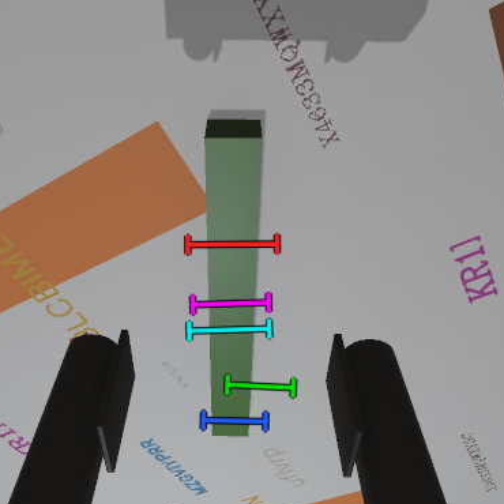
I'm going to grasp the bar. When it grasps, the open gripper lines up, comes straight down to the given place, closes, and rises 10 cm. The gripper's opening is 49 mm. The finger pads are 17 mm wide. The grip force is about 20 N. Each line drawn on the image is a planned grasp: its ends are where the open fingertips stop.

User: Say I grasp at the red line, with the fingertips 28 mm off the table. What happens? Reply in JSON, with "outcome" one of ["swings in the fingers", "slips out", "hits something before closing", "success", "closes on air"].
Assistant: {"outcome": "closes on air"}
